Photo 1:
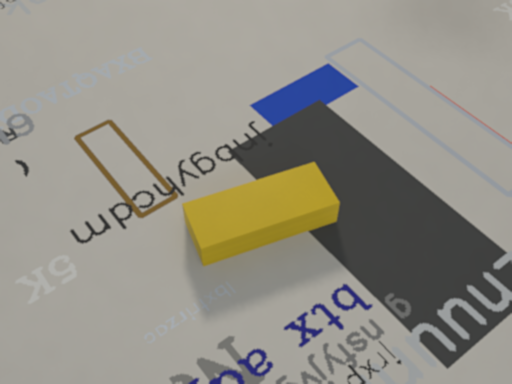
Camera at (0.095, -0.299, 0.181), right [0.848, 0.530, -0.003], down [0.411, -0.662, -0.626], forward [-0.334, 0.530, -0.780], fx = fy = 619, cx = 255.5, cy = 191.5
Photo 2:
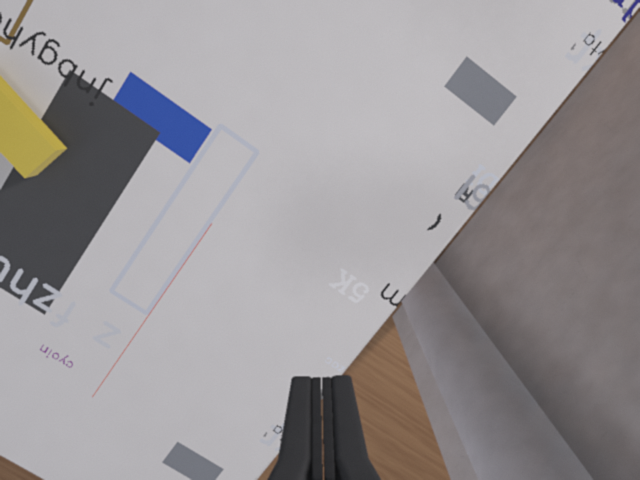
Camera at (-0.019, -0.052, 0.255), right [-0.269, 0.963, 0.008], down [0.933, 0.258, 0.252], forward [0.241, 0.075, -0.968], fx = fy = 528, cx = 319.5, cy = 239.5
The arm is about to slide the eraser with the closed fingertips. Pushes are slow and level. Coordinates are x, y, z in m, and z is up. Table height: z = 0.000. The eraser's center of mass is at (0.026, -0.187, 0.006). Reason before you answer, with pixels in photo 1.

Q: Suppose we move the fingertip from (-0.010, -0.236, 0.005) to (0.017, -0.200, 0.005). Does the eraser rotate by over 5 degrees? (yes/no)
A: Center of mass: (260, 212)
Path: (90, 268) to (218, 226)
The line of the push goes through the center of mass.
That leaves almost no lever to turn it.
Answer: no
